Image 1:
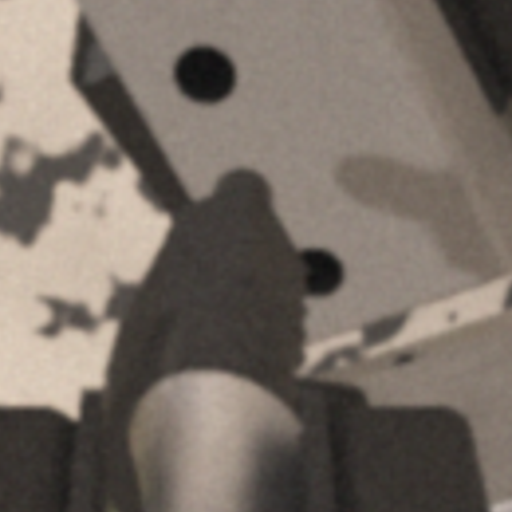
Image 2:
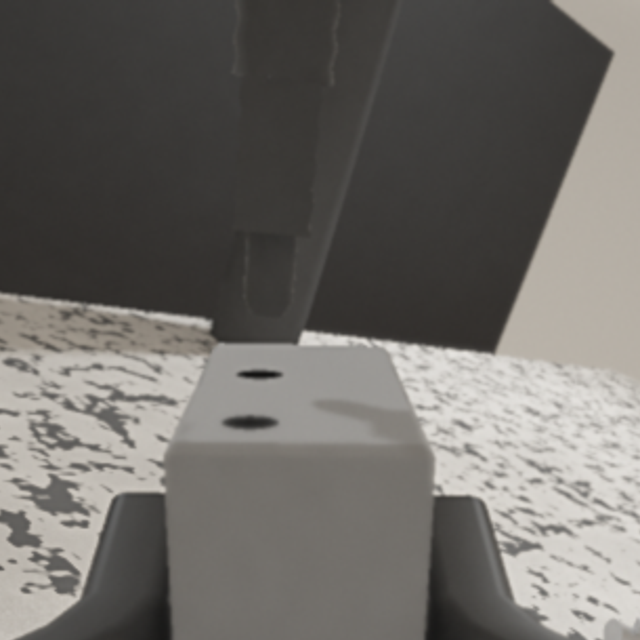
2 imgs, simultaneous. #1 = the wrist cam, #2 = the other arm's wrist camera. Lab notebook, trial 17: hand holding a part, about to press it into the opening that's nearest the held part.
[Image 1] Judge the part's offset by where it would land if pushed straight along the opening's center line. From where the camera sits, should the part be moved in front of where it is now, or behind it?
in front
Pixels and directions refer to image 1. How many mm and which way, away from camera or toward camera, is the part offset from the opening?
3.7 mm away from the camera.
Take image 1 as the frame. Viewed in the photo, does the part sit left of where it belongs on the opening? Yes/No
No
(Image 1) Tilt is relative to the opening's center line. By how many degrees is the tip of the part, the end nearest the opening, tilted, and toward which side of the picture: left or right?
5° to the left
